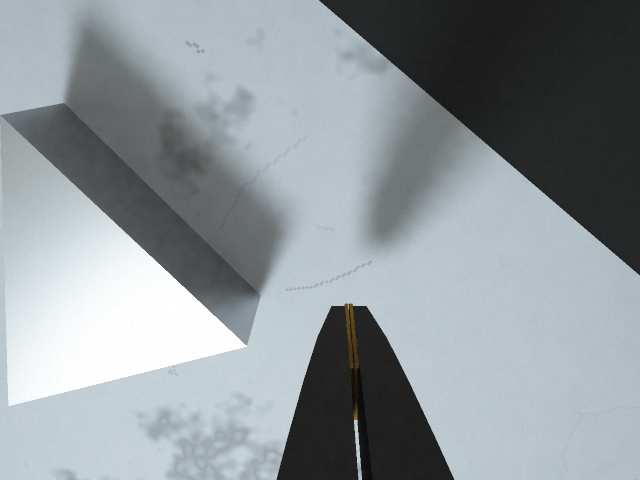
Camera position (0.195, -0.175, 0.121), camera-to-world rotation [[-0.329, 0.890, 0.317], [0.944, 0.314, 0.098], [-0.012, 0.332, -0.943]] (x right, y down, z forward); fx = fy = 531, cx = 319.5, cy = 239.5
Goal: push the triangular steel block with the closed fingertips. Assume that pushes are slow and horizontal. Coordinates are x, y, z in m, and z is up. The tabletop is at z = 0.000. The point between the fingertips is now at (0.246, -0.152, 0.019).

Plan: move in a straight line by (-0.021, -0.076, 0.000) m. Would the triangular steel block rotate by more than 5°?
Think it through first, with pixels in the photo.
The push goes from (348, 325) to (4, 113).
In the photo, it goes mostly left.
The center of mass is at (111, 275). Projected to the push's height, it's at (98, 288).
The push's line passes above the center of mass.
Pushing left, above the center of mass, turns it counterclockwise.
Answer: Yes.

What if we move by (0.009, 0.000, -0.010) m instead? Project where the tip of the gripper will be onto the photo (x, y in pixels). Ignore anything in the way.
(333, 335)
